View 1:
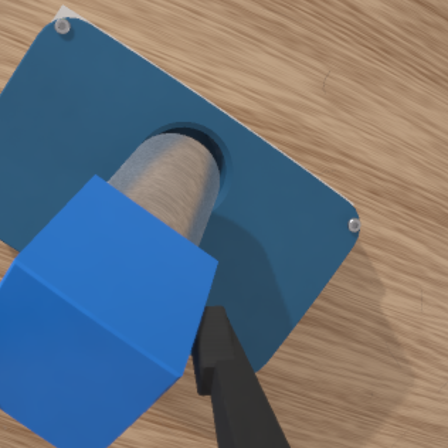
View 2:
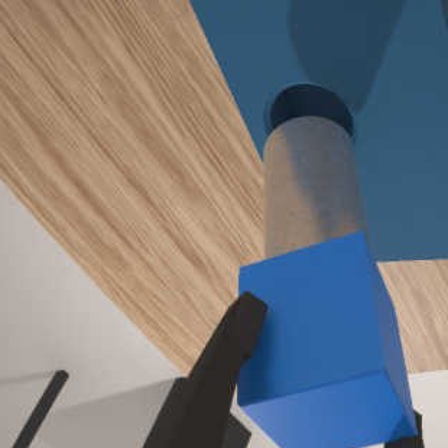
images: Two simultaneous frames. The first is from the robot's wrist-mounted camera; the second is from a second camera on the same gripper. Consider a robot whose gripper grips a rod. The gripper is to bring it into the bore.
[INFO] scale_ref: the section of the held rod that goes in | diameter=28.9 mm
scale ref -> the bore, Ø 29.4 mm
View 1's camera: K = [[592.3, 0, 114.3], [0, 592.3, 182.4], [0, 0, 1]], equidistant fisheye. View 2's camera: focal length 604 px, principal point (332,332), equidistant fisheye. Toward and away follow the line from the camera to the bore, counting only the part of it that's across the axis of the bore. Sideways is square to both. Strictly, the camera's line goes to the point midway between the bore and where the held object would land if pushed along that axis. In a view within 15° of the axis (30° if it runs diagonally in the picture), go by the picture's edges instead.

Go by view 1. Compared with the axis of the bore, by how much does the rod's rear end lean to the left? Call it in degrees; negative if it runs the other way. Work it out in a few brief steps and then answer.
Tip at (173,178)
50 mm back along its center line: (128,252)
If it were straight, that would be at (194,217)
The difference has a component of 64.3 px to the left
At about 4.39 px/mm, that's 64.3 / 4.39 = 14.6 mm
Its rear end leans asin(14.6 / 50) = 17° that way, so its tip points to the right
Answer: 17

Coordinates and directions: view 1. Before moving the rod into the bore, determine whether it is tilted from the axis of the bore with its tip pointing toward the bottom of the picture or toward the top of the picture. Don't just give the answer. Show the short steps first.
Tip at (173,178)
50 mm back along its center line: (128,252)
If it were straight, that would be at (194,217)
The difference has a component of 38.5 px toward the bottom of the picture
At about 4.25 px/mm, that's 38.5 / 4.25 = 9.1 mm
Its rear end leans asin(9.1 / 50) = 10° that way, so its tip points toward the top of the picture
Answer: up

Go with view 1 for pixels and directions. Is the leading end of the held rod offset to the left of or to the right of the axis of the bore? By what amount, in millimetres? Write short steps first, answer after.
Tip at (173,178), bore at (183,172)
Gap along the axis ≈ 12.8 mm
Pushed straight in, it lands at (169,172)
Its miss has a component of 13.8 px to the left
Scale that way ≈ 3.03 px/mm
Offset = 13.8 / 3.03 = 4.6 mm
Answer: left, 4.6 mm
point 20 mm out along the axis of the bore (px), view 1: (190,183)
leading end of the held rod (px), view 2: (308,153)
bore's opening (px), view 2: (309,124)
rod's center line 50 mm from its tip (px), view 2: (319,266)
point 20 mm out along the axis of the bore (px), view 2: (290,156)
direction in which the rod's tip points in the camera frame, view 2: [-0.08, -0.80, 0.60]
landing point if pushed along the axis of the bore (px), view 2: (319,133)
